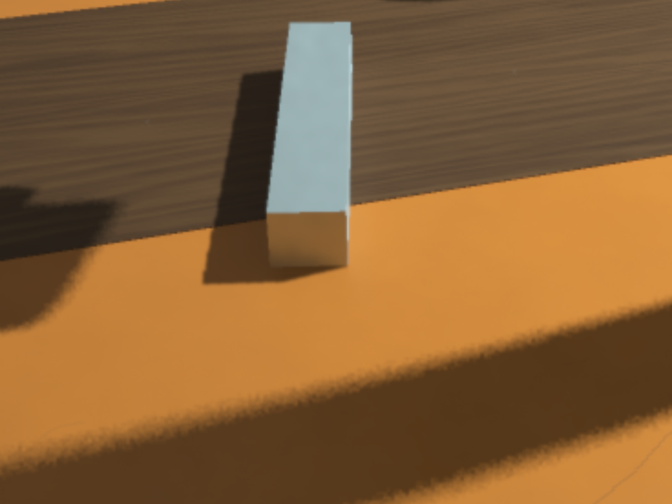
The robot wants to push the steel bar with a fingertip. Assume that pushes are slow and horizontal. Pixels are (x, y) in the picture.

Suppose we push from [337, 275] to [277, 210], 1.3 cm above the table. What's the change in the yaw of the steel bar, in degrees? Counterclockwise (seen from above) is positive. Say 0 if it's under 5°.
-9
